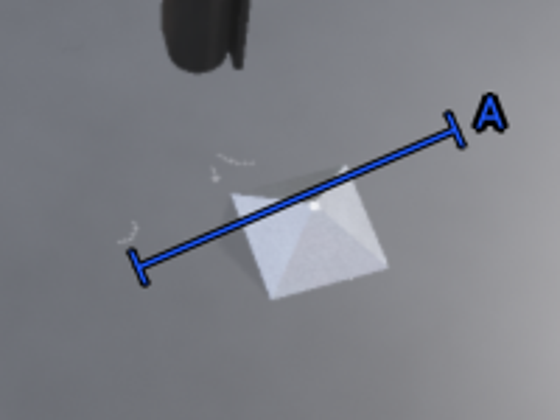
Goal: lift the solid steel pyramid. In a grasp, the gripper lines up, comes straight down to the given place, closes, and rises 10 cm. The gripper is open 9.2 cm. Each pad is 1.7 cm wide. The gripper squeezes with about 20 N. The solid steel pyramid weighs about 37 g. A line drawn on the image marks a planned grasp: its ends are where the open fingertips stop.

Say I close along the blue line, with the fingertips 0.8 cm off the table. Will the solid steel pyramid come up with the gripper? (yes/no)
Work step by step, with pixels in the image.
Open fingertips: (138, 267) and (455, 129)
Way in: clear.
The fingers overlap it by 0.5 cm from their tips.
They meet a corner or a slope.
That's too steep for friction to hold.
Answer: no
